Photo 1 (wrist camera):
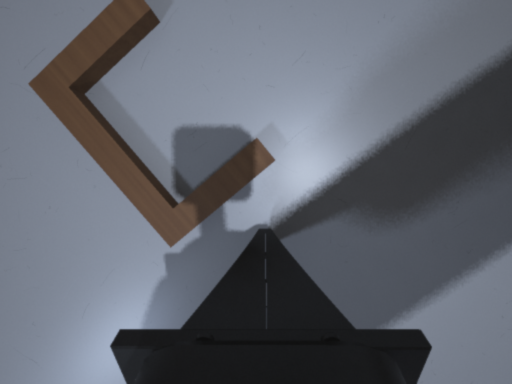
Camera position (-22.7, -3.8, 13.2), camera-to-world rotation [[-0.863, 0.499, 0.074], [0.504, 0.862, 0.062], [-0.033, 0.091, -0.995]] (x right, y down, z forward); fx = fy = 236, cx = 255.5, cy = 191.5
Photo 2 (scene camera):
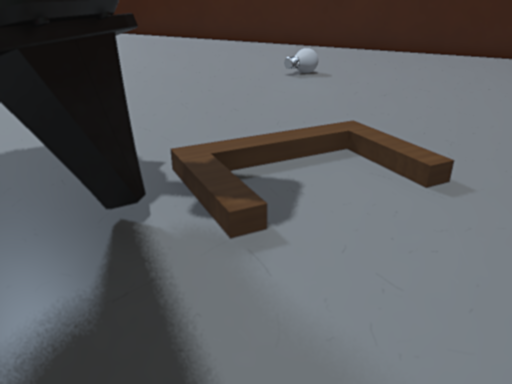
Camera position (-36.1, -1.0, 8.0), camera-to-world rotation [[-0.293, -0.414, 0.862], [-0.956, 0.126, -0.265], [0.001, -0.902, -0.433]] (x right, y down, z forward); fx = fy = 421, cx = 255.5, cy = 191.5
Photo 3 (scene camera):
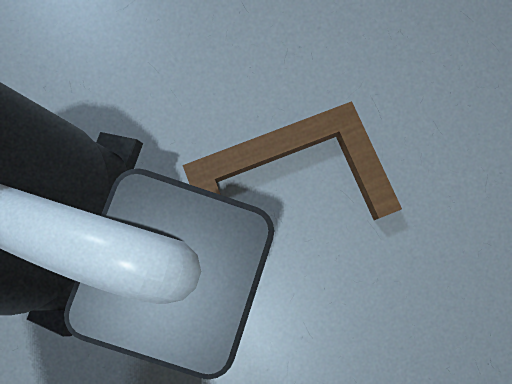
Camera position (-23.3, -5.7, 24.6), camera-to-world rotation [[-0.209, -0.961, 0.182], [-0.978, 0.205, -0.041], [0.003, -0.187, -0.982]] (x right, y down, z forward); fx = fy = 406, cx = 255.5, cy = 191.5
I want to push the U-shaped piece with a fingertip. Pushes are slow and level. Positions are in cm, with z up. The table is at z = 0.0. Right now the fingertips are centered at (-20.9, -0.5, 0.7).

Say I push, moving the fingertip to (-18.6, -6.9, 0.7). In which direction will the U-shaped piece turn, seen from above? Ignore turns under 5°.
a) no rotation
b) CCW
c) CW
a

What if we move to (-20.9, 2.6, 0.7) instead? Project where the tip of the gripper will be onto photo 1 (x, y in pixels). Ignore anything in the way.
(293, 286)

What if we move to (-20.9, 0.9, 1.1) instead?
(278, 264)

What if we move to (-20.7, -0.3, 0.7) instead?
(263, 245)
